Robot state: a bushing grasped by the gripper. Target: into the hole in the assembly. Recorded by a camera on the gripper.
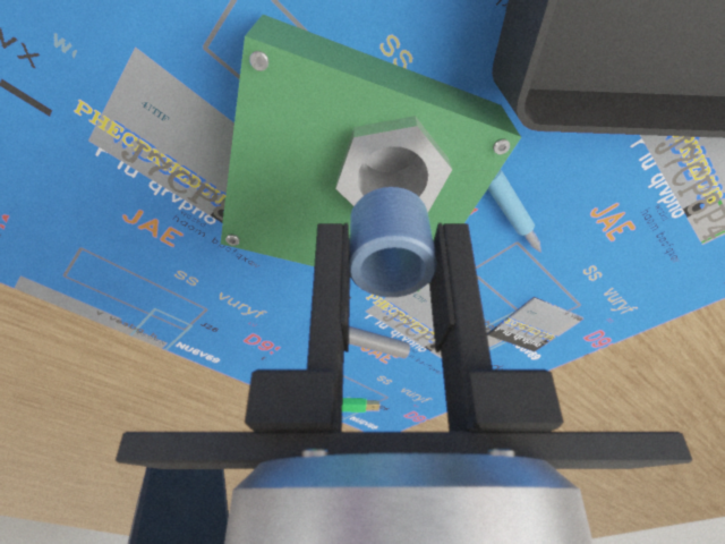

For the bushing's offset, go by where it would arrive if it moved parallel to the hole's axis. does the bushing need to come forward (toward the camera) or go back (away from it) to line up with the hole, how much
back, 3.8 mm

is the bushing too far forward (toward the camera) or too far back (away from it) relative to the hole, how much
too far forward, 3.8 mm

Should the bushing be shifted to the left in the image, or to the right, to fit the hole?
It should be shifted to the right.
